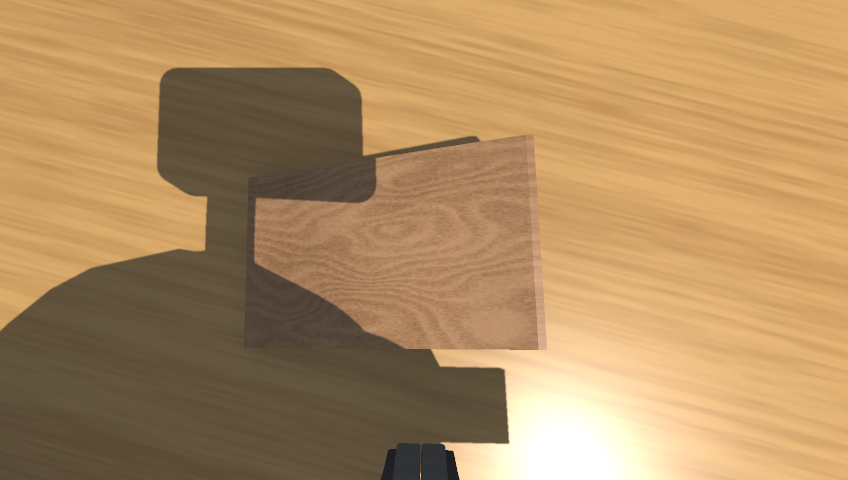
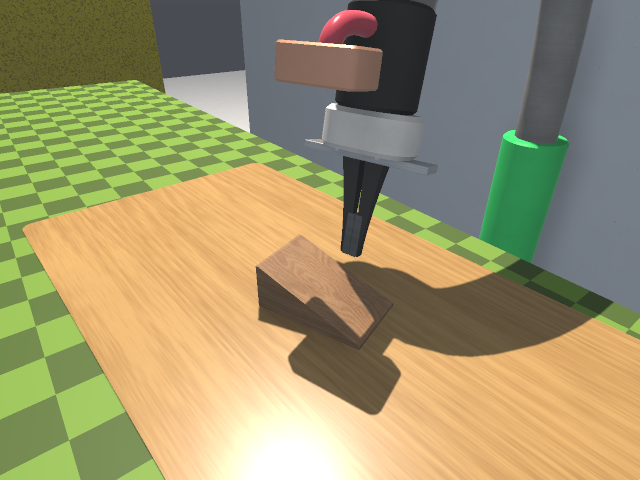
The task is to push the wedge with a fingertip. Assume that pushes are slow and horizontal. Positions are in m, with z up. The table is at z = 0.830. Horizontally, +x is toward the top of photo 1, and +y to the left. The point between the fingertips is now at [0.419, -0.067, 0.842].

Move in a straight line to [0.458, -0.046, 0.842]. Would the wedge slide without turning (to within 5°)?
No

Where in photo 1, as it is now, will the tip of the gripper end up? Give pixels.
[348, 313]
